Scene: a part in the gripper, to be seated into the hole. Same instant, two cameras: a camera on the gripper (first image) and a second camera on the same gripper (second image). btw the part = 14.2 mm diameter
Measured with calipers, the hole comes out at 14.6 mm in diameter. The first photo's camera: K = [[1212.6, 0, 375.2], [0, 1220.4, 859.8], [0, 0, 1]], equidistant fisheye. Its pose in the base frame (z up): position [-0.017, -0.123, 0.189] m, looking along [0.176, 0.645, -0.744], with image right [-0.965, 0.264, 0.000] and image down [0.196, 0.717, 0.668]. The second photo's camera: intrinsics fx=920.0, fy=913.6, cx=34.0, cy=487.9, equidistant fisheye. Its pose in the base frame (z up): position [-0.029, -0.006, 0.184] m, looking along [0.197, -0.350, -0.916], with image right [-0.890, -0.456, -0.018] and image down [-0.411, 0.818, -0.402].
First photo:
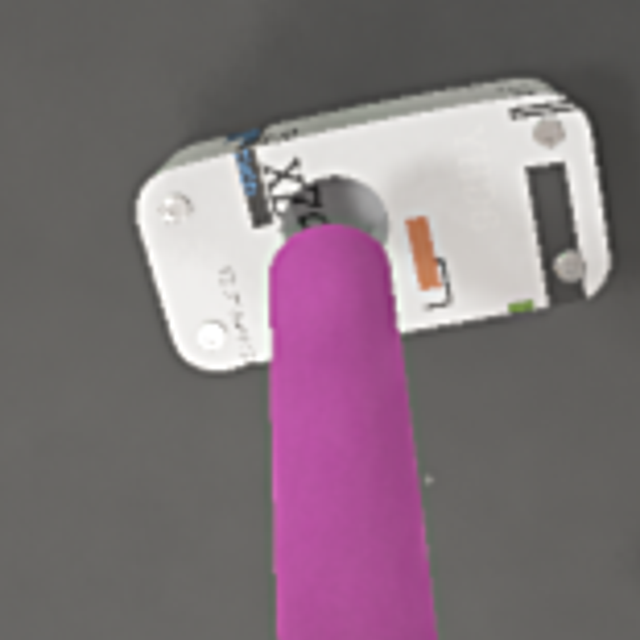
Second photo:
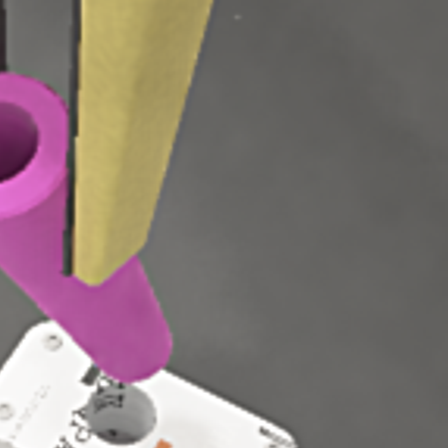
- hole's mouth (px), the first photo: (335, 226)
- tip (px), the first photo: (330, 273)
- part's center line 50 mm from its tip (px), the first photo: (356, 620)
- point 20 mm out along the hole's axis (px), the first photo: (330, 261)
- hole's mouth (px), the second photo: (120, 413)
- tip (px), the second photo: (131, 344)
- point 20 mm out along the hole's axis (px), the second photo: (127, 361)
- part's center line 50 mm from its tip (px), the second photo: (75, 261)
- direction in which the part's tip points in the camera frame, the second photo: [0.24, 0.05, 0.97]
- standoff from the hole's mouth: 26 mm
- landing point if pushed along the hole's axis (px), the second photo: (121, 414)
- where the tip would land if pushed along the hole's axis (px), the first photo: (336, 226)
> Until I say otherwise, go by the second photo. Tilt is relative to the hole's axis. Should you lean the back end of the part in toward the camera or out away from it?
away
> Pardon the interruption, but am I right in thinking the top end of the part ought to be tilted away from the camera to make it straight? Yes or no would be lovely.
Yes
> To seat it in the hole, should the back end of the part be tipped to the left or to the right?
right
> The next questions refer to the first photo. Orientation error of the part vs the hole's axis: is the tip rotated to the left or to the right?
left
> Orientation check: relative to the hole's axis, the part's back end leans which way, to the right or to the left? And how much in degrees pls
right, 4 degrees
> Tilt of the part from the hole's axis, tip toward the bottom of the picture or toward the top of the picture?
up
